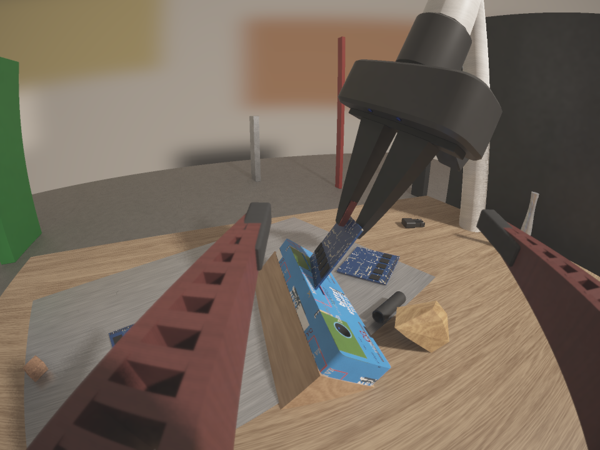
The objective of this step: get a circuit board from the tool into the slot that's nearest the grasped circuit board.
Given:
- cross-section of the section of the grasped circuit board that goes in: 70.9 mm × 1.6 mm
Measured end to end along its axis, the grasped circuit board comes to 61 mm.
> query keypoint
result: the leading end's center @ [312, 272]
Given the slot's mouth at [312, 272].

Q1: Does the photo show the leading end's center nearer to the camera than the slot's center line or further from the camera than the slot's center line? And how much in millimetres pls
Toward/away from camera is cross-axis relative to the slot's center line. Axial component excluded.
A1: Hard to tell from this view: probably between 12 mm nearer and 2 mm further. A closer look or another angle would help.
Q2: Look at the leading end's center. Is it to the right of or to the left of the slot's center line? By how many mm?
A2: 0 mm
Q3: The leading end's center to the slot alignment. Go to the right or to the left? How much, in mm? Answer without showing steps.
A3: 0 mm
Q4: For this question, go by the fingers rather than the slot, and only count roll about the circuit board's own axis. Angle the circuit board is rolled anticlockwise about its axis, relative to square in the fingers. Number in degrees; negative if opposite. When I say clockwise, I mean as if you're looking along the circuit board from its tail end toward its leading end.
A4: -29.8
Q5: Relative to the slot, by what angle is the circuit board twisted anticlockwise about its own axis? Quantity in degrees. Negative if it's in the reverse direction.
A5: -14.7
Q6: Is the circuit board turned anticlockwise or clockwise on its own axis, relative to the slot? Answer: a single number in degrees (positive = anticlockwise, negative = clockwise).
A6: -14.7
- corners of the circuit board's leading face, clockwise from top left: [309, 258], [310, 259], [316, 289], [314, 288]
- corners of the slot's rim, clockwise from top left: [301, 253], [303, 254], [325, 295], [322, 294]
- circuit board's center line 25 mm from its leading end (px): [328, 251]
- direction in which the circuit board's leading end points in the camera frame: [-0.58, 0.79, 0.17]
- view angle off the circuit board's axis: 73.5 degrees
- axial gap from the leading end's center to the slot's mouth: 0 mm
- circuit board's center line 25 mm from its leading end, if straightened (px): [328, 251]
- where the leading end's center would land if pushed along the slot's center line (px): [312, 272]
